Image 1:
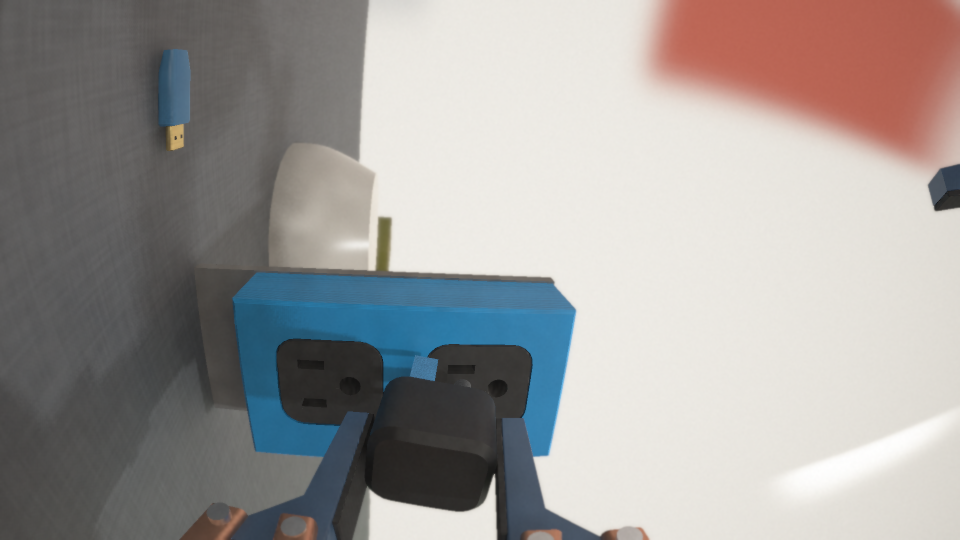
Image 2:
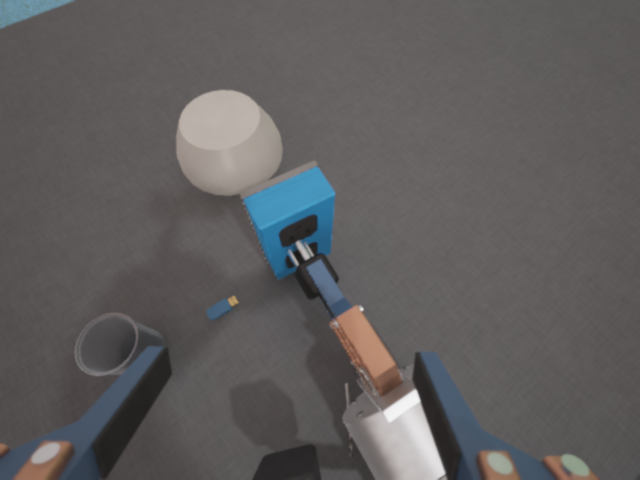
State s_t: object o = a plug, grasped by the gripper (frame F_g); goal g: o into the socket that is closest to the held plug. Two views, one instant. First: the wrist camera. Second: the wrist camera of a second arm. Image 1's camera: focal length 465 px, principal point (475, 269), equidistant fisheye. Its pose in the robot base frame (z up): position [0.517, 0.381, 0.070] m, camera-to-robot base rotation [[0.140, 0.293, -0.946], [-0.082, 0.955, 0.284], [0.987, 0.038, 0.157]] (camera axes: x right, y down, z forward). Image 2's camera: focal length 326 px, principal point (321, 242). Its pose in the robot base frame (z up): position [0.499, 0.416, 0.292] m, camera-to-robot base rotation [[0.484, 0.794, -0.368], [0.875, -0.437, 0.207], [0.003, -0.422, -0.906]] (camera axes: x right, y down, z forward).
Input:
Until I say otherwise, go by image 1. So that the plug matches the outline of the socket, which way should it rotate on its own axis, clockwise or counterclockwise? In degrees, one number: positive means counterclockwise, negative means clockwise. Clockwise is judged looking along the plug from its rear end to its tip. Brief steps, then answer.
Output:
Across its tip, its midline runs from (412, 376) to (470, 386)
Matched to the socket, that would run from (412, 378) to (471, 384)
So it's rolled about 6° clockwise
Answer: +6
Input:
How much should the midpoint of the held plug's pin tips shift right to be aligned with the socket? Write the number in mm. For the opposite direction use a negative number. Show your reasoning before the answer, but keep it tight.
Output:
Tip at (441, 381), socket at (477, 388)
Gap along the axis ≈ 3.0 mm
Pushed straight in, it lands at (440, 376)
Its miss has a component of 33.4 px left
Scale that way ≈ 3.51 px/mm
Offset = 33.4 / 3.51 = 9.5 mm
Answer: +9.5
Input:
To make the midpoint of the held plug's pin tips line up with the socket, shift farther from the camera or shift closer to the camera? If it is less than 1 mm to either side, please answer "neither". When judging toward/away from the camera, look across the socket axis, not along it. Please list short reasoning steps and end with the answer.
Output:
Image 1: tip at (441, 381), socket at (477, 388)
Image 2: tip at (296, 244), socket at (299, 231)
Let g be the gap along the axis, d the offset away from image 1's camera, and s the offset to the right in image 1
s ≈ -9.5 mm
In image 1 it looks -4.4 mm out along the axis: 0.54 g + 0.84 d + 0.05 s = -4.4
In image 2 it looks 6.9 mm out along the axis: 0.9 g - 0.03 d - 0.42 s = 6.9
Solving: g = 3.0 mm, d = -6.6 mm
Answer: Farther
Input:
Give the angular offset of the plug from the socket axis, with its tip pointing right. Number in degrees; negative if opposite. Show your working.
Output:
Tip at (441, 381)
30 mm back along its center line: (431, 453)
If it were straight, that would be at (451, 449)
The difference has a component of 20.8 px left
At about 4.5 px/mm, that's 20.8 / 4.5 = 4.6 mm
Its rear end leans asin(4.6 / 30) = 9° that way, so its tip points right
Answer: +9
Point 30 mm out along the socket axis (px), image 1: (495, 454)
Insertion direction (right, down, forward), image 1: [-0.14, -0.29, 0.95]
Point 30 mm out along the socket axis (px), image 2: (320, 267)
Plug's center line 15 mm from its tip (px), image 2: (307, 262)
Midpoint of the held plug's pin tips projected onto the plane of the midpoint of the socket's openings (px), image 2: (294, 241)
